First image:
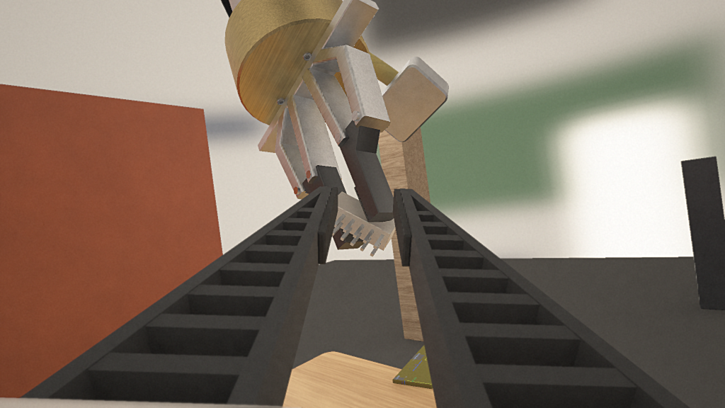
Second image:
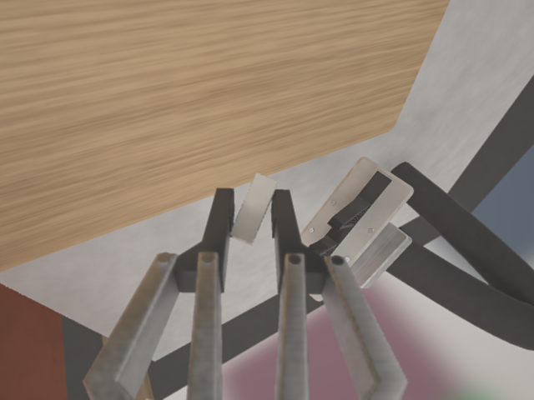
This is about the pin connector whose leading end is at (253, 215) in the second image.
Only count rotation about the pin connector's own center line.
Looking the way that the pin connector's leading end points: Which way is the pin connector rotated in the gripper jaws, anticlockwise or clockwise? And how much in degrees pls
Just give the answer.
21 degrees clockwise
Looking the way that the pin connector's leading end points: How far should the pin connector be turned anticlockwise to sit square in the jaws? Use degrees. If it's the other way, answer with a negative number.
21
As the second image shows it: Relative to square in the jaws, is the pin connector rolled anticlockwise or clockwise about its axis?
clockwise
